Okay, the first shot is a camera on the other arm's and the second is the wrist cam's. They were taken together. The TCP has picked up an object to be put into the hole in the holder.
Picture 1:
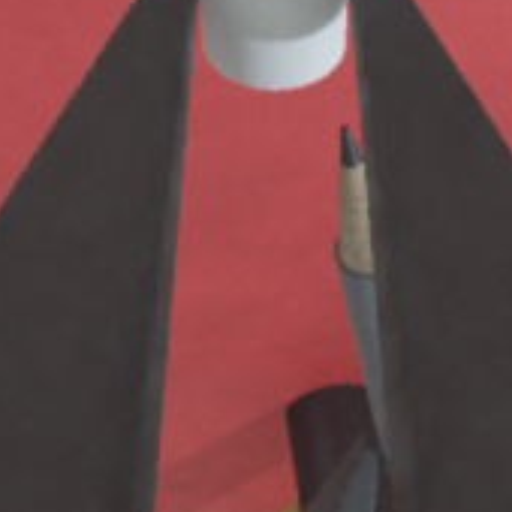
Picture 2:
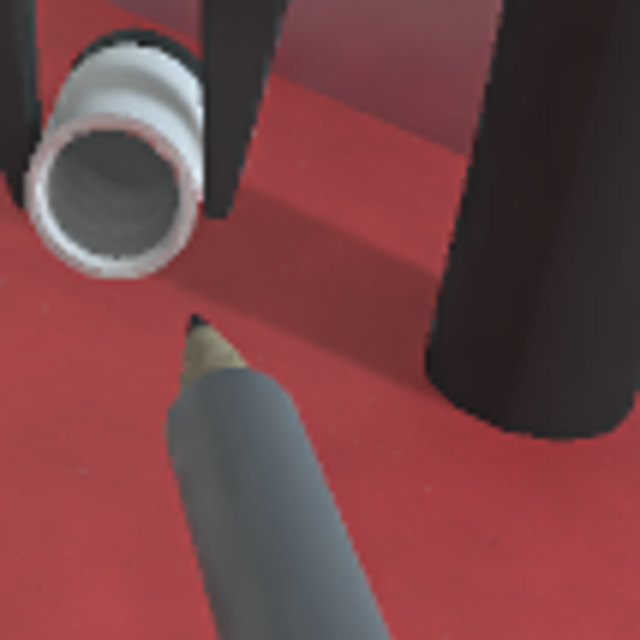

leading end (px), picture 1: [344, 127]
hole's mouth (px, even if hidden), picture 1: [274, 40]
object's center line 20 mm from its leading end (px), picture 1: [361, 209]
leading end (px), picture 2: [194, 319]
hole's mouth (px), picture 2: [111, 198]
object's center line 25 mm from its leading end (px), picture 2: [224, 408]
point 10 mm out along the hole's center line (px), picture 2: [102, 228]
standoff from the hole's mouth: 23.3 mm
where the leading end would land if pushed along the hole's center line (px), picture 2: [207, 242]
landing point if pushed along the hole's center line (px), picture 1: [351, 17]

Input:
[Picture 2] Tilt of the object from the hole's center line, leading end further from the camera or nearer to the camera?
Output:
further

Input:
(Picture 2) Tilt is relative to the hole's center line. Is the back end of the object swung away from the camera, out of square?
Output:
No

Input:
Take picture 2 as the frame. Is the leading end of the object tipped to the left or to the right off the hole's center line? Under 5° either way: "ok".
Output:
left
